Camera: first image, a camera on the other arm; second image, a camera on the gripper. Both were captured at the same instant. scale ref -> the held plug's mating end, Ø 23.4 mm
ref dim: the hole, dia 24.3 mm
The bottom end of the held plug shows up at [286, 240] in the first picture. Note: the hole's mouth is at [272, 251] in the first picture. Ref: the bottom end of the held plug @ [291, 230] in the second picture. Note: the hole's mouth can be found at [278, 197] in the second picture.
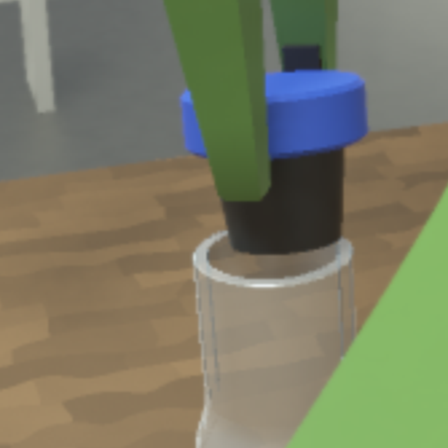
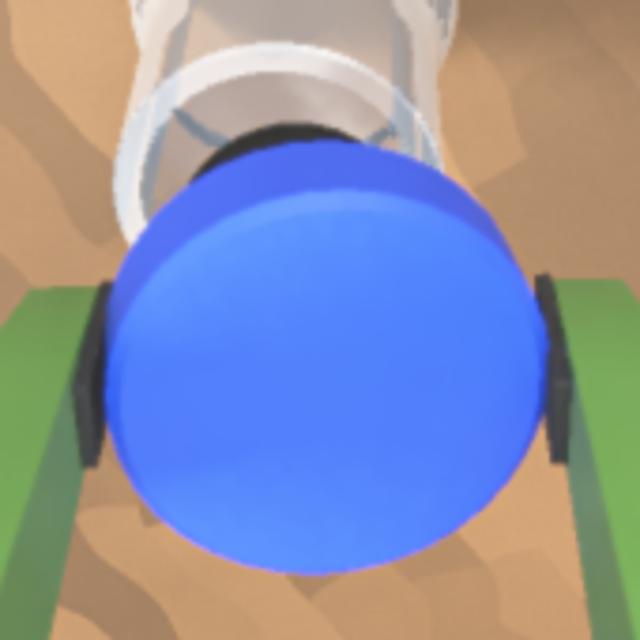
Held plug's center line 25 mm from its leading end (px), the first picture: [274, 103]
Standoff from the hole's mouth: 1.8 mm

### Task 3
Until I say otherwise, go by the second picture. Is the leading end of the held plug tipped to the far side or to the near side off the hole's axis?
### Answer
Far side

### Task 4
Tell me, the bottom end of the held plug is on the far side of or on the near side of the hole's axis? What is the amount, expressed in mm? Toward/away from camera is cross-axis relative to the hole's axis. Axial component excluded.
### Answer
Far side, 2.2 mm
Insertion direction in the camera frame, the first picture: [-0.02, 0.93, 0.36]
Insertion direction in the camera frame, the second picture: [0.04, -0.58, 0.82]
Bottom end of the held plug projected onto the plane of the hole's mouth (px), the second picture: [292, 219]
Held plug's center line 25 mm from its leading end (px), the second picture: [325, 376]

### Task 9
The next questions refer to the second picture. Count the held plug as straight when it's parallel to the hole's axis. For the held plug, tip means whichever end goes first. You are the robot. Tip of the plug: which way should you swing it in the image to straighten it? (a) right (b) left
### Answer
a

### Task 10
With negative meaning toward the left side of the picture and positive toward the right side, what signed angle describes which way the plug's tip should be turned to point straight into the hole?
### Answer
+7°
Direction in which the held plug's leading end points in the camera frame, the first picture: [0.05, 0.97, 0.22]
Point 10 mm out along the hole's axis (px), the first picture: [270, 199]
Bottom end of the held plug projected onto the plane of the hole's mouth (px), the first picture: [286, 249]
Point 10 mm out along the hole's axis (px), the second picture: [273, 258]
